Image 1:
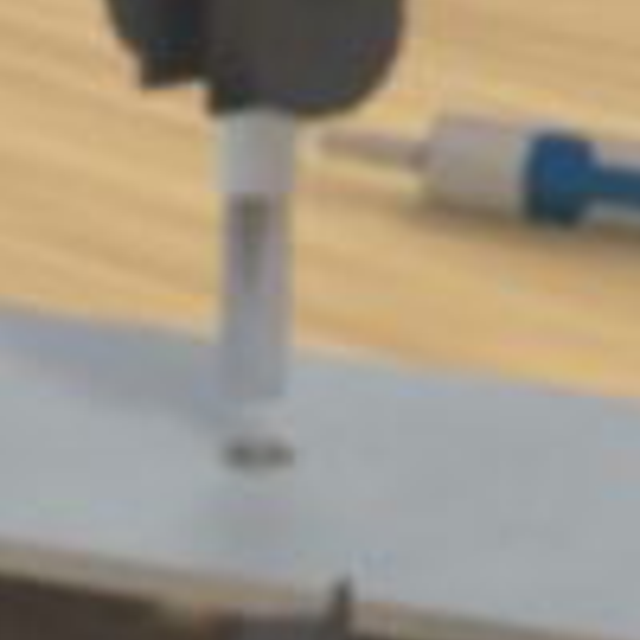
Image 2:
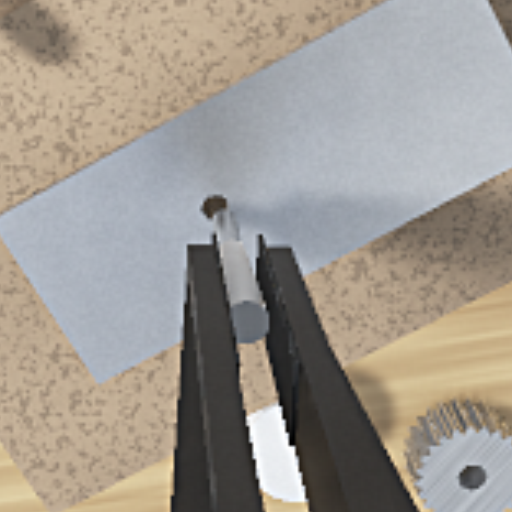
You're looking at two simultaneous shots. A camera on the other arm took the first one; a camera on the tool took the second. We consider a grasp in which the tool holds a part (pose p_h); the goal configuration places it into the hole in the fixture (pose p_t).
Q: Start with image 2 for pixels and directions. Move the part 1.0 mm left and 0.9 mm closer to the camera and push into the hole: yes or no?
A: Yes. It's already straight, so go ahead.
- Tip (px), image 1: (254, 392)
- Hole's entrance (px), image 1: (256, 454)
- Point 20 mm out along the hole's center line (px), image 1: (261, 138)
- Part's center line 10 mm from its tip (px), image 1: (256, 235)
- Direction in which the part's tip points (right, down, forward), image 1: [-0.05, 0.97, 0.25]
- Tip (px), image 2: (224, 220)
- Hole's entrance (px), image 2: (215, 208)
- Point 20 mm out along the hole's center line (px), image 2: (225, 259)
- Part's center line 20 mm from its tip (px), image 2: (235, 273)
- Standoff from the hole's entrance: 3.5 mm
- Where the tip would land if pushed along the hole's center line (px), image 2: (222, 212)
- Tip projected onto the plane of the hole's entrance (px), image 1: (253, 446)
